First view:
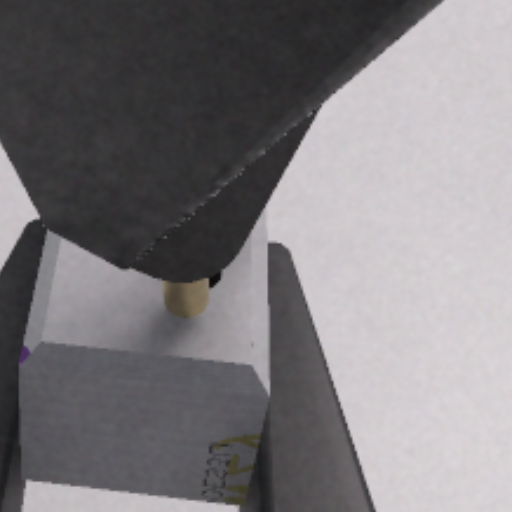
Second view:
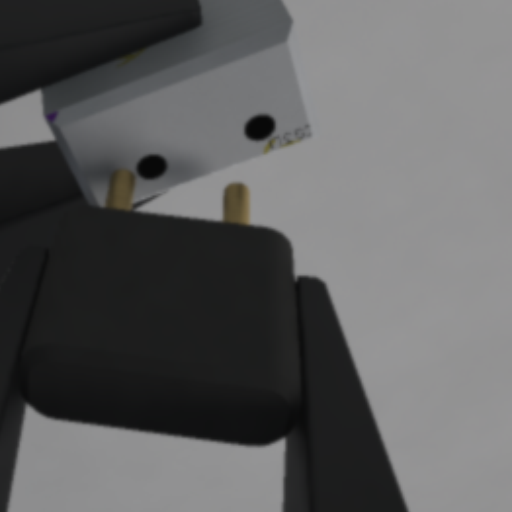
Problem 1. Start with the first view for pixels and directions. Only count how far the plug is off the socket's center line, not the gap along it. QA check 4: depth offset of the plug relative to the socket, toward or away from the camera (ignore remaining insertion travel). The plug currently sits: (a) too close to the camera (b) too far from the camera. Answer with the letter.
a
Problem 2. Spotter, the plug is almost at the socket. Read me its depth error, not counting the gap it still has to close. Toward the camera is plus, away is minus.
+5.8 mm
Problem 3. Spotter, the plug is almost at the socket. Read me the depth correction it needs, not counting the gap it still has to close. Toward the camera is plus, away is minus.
-5.8 mm
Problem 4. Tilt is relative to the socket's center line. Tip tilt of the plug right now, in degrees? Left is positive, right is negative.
-6°
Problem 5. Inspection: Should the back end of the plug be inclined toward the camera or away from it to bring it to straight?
The back end should be inclined 12° away from the camera.
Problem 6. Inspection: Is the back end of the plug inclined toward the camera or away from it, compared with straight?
The back end is inclined 12° toward the camera.
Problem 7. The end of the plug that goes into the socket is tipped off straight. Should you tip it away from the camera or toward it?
toward
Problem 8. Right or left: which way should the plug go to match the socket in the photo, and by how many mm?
Left, 3.4 mm
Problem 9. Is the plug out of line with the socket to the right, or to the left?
right
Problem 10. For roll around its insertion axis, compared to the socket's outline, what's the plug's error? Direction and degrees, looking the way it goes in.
Clockwise 24°
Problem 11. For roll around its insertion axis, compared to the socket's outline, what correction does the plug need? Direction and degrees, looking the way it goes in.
Counterclockwise 24°
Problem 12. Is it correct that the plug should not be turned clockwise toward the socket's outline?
Yes
